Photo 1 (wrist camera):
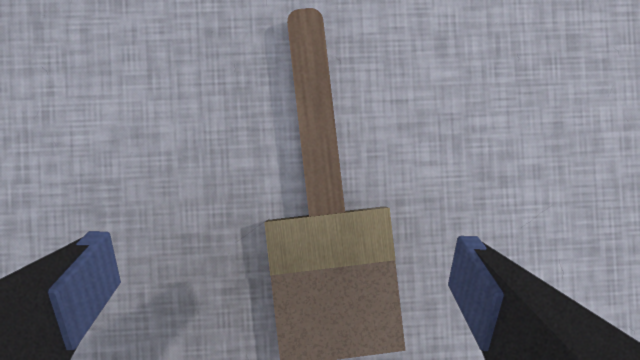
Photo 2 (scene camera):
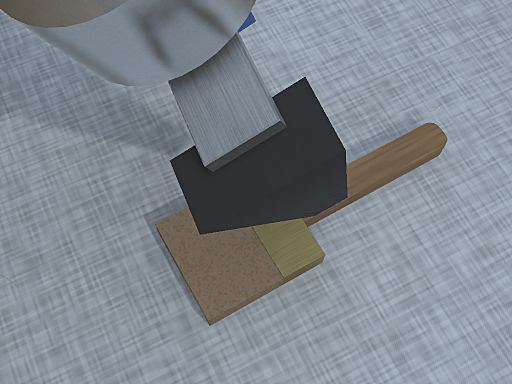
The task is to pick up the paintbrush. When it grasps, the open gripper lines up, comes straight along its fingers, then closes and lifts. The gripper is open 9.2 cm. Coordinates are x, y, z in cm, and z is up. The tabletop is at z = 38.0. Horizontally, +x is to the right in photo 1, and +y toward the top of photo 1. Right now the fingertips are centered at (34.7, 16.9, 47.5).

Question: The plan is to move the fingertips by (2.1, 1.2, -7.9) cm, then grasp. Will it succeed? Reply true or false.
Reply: false

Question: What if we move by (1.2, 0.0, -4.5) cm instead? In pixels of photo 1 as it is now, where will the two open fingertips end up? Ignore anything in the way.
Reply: (206, 235) and (439, 238)

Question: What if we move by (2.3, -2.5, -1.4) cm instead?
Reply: (216, 329) and (507, 330)

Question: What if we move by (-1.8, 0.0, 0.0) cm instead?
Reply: (49, 258) and (388, 261)

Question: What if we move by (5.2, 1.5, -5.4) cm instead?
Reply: (308, 195) and (525, 198)
